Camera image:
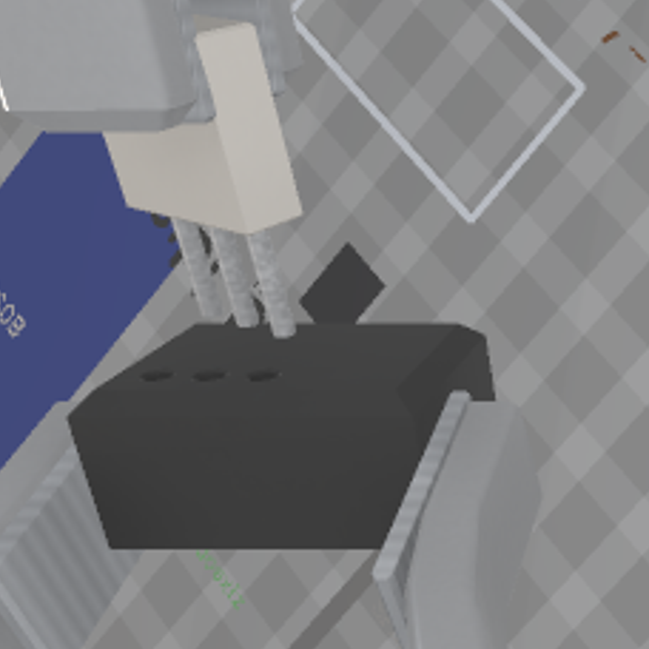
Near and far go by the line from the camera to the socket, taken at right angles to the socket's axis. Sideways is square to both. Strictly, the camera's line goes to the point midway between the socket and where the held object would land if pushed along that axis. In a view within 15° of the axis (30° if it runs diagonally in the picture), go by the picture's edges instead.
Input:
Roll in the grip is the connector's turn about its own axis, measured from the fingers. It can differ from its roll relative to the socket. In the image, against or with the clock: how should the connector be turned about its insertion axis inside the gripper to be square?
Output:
against the clock

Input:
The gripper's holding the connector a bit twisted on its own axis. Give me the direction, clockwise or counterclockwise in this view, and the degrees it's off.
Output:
Clockwise, 26.3°

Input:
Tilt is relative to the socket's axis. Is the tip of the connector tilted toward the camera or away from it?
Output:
away

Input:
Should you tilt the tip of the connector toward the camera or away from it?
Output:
toward

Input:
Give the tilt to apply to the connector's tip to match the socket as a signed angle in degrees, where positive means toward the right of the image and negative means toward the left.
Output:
-2.4°

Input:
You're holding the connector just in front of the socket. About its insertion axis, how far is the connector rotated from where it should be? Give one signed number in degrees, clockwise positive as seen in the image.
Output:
+26.3°

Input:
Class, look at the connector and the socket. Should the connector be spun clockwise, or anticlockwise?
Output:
anticlockwise

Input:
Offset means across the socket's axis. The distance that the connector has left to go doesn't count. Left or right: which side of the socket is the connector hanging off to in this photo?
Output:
right

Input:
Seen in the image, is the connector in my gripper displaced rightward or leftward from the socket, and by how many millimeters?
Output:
Rightward, 4 mm

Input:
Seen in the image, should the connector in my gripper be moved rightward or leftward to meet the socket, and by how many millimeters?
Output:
Leftward, 4 mm

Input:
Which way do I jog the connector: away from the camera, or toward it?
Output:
toward
